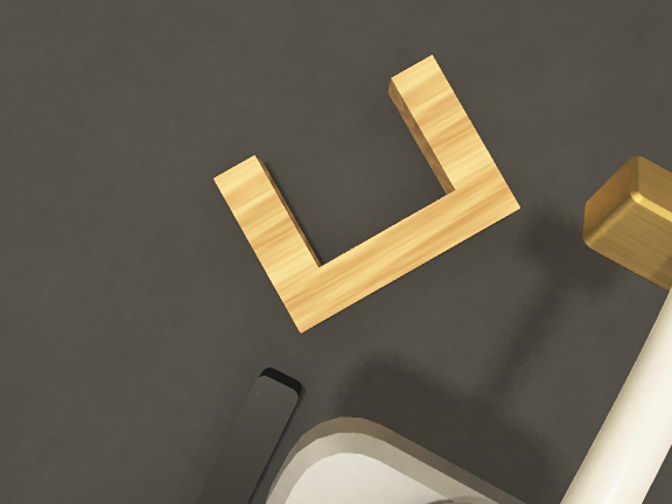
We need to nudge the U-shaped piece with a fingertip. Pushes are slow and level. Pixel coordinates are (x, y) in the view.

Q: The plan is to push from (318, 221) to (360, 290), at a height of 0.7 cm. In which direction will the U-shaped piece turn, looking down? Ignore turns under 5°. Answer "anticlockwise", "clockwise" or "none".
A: anticlockwise
